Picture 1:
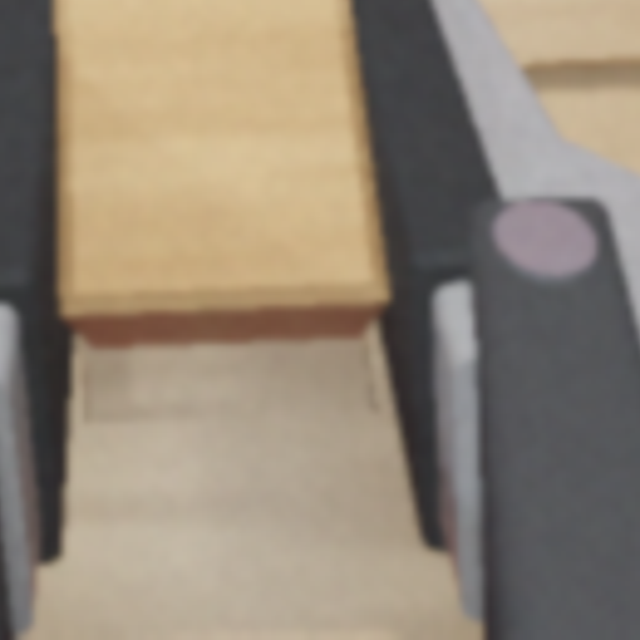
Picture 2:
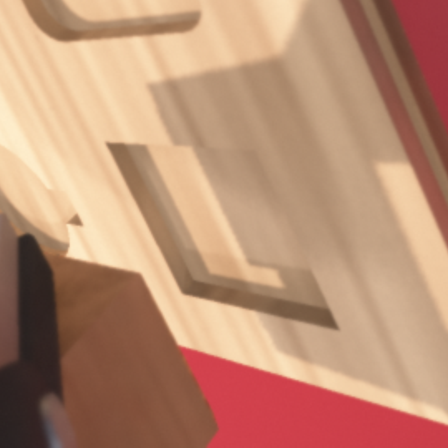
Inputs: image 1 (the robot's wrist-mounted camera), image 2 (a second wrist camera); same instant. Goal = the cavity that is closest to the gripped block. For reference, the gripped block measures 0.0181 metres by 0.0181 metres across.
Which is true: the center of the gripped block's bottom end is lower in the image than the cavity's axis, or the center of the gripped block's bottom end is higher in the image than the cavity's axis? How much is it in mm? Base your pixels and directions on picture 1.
higher, 1.4 mm

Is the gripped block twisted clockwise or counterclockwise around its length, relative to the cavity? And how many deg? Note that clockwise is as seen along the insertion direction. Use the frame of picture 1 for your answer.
0°
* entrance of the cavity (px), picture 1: (217, 250)
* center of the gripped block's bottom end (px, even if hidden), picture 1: (215, 195)
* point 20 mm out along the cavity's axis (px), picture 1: (214, 206)
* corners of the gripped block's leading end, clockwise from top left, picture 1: (98, 79), (316, 68), (346, 325), (105, 335)
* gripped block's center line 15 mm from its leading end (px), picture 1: (212, 152)
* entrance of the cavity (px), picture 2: (214, 230)
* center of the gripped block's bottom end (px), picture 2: (118, 326)
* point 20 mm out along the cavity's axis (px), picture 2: (99, 364)
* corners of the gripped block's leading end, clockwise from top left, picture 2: (33, 249), (140, 272), (213, 412), (99, 371)
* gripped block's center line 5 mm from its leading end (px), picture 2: (86, 363)
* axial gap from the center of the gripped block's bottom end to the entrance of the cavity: 15.4 mm
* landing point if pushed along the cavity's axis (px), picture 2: (204, 227)
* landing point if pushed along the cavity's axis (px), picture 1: (217, 230)
